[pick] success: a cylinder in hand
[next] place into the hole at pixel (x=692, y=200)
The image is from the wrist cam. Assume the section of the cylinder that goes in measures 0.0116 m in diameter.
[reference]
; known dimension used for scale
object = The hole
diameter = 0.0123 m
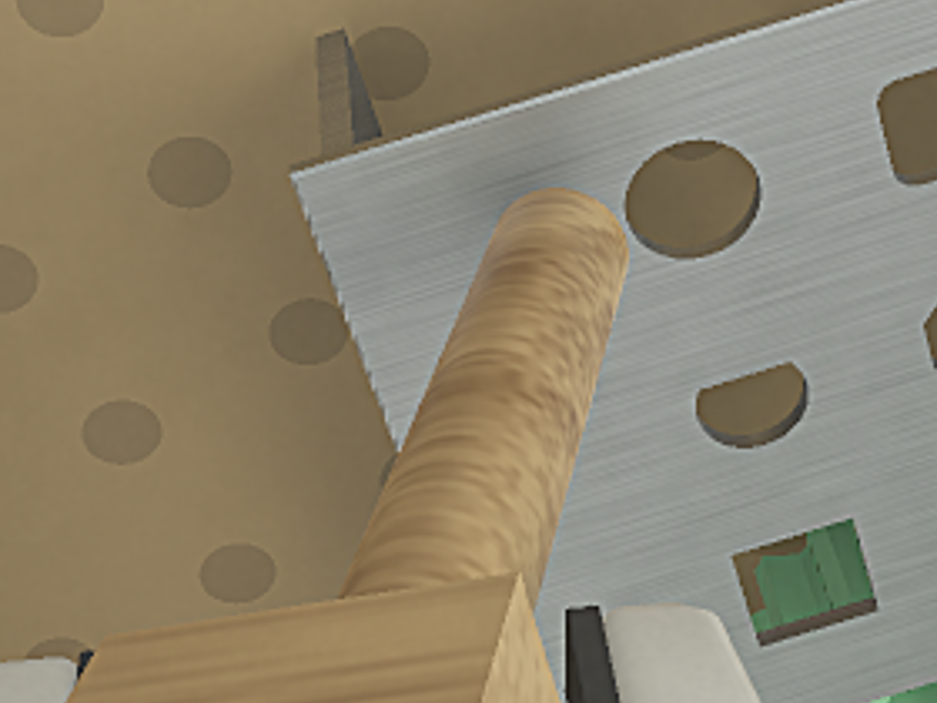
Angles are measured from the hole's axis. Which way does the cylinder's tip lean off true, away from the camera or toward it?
Away

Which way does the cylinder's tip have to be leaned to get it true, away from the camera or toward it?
Toward

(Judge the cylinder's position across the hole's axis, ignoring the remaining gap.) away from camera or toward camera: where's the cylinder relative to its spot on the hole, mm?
toward camera, 3.9 mm

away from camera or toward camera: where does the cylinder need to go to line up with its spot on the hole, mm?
away from camera, 3.9 mm

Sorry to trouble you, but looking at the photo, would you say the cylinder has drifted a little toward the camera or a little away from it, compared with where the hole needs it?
toward

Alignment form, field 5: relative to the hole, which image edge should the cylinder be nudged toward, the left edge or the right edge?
Right edge

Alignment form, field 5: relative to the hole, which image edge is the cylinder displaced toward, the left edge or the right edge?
Left edge

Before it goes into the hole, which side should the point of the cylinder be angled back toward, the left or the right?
It should be angled back toward the left.
